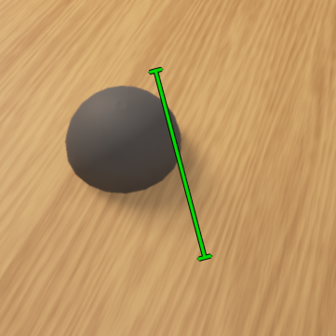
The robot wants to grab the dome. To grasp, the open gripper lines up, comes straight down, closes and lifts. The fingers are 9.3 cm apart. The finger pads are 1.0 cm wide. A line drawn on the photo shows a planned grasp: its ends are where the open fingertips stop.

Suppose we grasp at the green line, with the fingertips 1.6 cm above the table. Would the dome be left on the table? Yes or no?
Yes
